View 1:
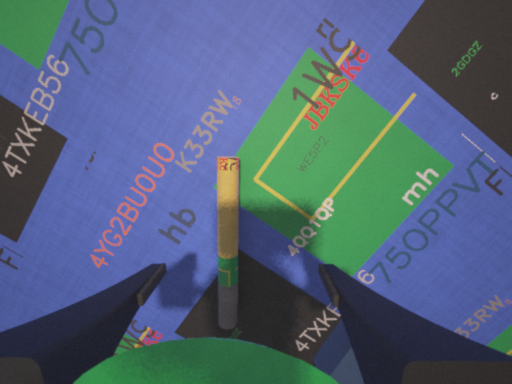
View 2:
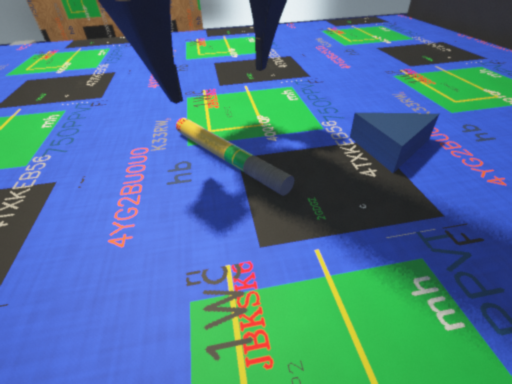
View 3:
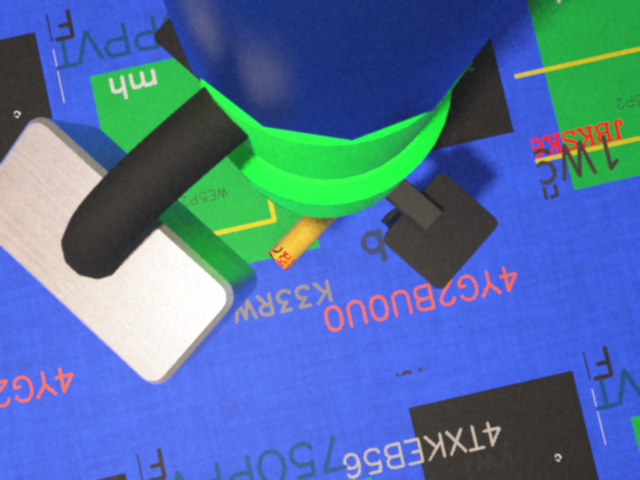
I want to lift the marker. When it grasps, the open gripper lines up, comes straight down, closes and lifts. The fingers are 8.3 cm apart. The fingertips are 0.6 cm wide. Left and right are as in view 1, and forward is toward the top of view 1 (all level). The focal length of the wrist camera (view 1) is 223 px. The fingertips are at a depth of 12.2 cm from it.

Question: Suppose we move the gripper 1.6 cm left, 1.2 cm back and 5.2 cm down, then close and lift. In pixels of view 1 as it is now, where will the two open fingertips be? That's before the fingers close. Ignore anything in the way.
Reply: (174, 244) and (280, 244)

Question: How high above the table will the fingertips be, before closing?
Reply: 0.8 cm

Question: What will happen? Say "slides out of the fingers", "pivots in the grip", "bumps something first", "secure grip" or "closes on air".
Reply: secure grip

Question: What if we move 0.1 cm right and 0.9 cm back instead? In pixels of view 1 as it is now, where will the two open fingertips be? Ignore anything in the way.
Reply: (170, 282) and (319, 282)

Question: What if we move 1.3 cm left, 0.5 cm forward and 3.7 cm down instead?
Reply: (169, 232) and (286, 231)

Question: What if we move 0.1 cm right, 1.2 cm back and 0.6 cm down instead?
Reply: (173, 279) and (315, 279)

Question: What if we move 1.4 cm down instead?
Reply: (175, 254) and (312, 254)

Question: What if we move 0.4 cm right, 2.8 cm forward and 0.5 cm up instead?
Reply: (165, 223) and (331, 222)

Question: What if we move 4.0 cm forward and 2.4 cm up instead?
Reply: (133, 211) and (340, 211)
